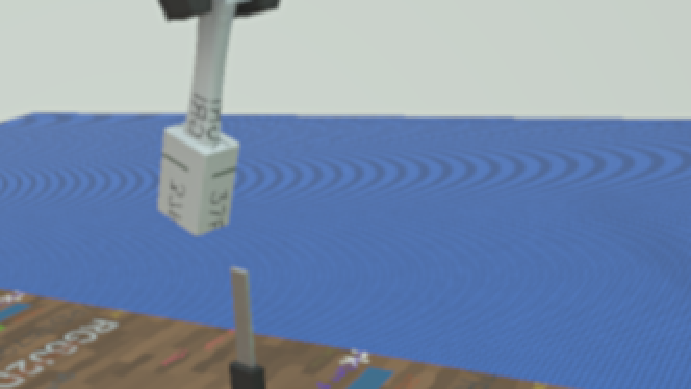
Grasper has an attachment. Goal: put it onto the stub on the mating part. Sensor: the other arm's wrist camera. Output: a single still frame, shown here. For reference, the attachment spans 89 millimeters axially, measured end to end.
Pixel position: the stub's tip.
(239, 270)
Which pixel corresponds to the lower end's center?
(192, 217)
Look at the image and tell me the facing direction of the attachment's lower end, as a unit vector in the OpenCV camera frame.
[-0.06, 0.80, 0.60]
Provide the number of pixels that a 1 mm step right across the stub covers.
4.4
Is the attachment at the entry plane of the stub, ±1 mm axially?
No
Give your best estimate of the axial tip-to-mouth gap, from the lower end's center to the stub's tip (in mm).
13.7 mm
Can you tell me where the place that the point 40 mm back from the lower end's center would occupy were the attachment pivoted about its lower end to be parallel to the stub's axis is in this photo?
(175, 31)
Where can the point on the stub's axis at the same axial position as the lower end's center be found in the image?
(234, 212)
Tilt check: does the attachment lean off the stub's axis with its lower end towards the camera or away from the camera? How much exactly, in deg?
Away, 15 deg
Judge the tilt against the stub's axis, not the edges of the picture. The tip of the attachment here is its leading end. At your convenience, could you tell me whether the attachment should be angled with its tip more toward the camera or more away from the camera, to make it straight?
Toward
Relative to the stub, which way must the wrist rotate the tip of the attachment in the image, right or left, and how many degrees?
Right, 11 degrees
